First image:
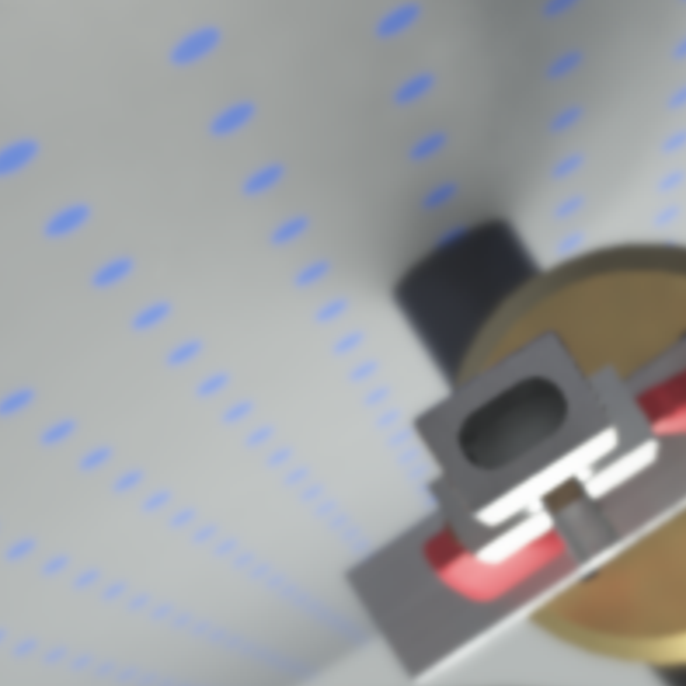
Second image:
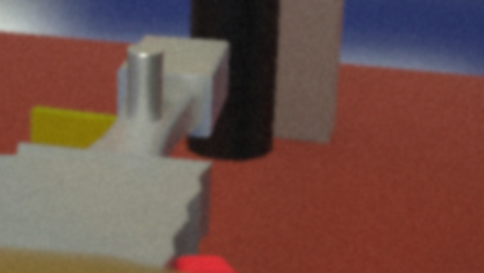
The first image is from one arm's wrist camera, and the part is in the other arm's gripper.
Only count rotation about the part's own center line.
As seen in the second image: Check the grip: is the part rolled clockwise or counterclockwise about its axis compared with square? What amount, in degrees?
0°
